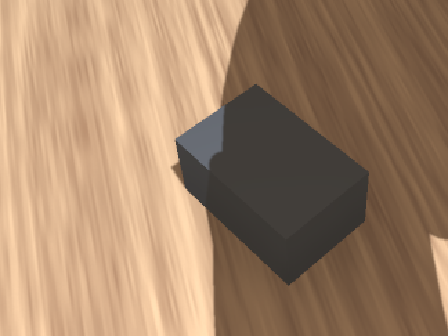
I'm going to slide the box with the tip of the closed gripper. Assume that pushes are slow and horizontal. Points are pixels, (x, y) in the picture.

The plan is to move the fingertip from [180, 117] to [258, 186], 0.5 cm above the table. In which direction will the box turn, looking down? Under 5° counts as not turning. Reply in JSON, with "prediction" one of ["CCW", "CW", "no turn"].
{"prediction": "no turn"}
